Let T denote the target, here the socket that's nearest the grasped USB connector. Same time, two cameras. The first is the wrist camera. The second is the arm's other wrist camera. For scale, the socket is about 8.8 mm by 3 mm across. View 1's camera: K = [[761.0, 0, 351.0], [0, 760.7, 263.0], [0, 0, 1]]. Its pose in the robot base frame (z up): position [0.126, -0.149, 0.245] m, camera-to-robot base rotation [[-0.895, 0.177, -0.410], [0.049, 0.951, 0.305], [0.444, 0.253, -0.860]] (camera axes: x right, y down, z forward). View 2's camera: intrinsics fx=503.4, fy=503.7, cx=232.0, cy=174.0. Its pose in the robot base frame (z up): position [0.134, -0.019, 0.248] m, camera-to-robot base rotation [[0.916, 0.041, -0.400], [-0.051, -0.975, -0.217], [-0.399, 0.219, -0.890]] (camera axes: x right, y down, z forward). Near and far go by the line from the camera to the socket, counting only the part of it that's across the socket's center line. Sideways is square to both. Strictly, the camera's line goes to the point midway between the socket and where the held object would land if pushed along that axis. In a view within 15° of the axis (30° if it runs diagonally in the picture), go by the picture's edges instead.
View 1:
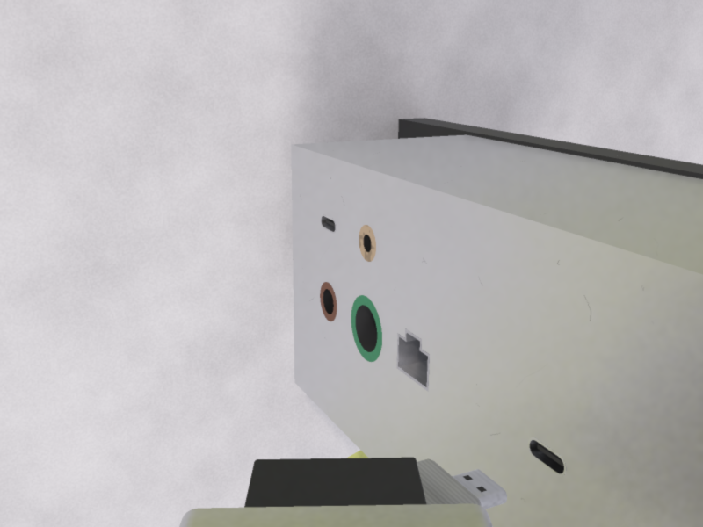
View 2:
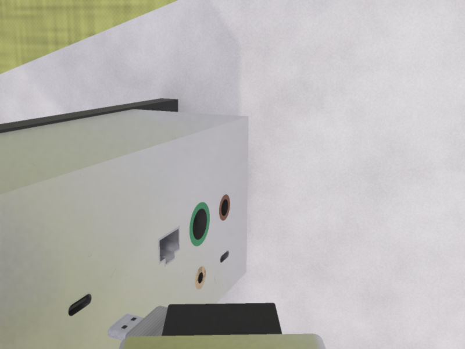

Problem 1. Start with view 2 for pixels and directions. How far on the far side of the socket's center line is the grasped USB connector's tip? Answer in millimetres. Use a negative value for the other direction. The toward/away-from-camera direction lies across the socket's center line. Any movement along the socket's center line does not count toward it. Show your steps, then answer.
View 2: tip at (117, 324), socket at (80, 304)
View 1: tip at (491, 485), socket at (546, 456)
Let g be the gap along the axis, d the offset away from view 2's camera, and s the offset downward in view 2
s ≈ 2.3 mm
In view 2 it looks 9.7 mm out along the axis: 0.81 g + 0.59 d - 0.01 s = 9.7
In view 1 it looks 1.9 mm across the axis (down is positive): -0.95 d - 0.3 s = 1.9
Solving: g = 14.0 mm, d = -2.7 mm
Answer: -2.7

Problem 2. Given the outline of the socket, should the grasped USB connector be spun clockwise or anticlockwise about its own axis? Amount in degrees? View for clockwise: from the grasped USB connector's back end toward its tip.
1 degree clockwise

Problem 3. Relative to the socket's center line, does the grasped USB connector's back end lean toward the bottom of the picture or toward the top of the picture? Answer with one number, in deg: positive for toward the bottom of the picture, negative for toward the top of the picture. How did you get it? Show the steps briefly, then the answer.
Tip at (117, 324)
10 mm back along its center line: (154, 334)
If it were straight, that would be at (154, 334)
The difference has a component of 0.0 px toward the bottom of the picture
At about 4.65 px/mm, that's 0.0 / 4.65 = 0.0 mm
Its back end leans asin(0.0 / 10) = 0° that way
Answer: 0
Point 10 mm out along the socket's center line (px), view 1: (498, 470)
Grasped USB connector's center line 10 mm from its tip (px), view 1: (437, 501)
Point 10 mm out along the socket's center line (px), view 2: (112, 312)
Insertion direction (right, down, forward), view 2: [-0.92, -0.10, 0.39]
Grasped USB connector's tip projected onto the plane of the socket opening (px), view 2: (70, 312)
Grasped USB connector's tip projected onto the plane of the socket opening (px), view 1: (561, 464)
